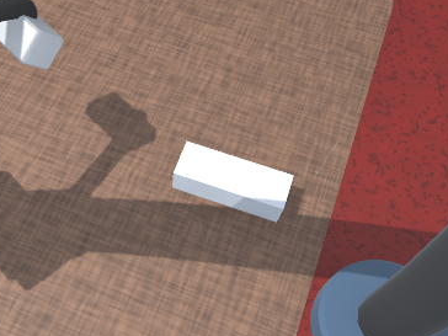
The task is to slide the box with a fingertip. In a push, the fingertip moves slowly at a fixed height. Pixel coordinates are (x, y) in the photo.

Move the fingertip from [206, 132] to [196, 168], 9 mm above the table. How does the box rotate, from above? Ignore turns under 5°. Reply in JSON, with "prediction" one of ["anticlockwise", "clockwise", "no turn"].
{"prediction": "anticlockwise"}
